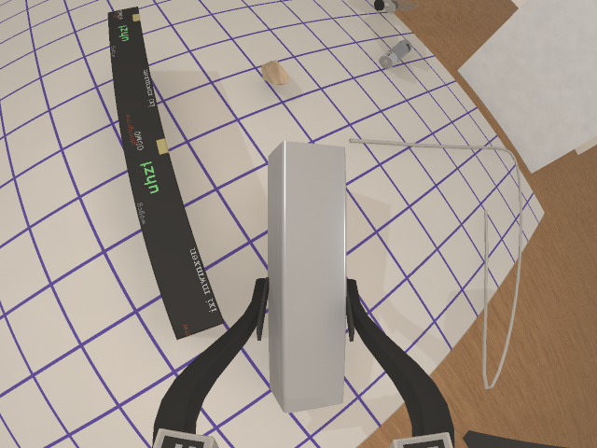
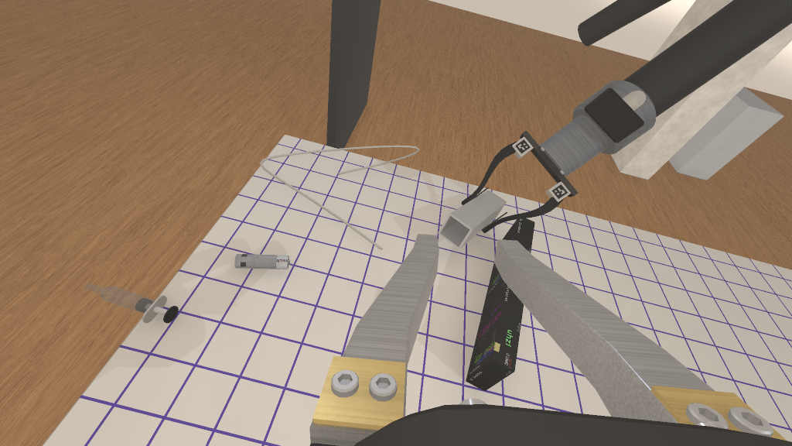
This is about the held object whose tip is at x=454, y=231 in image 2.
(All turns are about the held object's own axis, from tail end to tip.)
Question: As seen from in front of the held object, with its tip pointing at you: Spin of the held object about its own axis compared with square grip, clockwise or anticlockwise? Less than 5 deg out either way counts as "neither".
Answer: Anticlockwise
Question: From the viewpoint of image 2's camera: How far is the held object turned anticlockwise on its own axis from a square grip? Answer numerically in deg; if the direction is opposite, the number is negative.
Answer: 19
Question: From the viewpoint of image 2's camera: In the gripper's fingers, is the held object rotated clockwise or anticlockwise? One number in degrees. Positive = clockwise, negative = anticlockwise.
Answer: -19
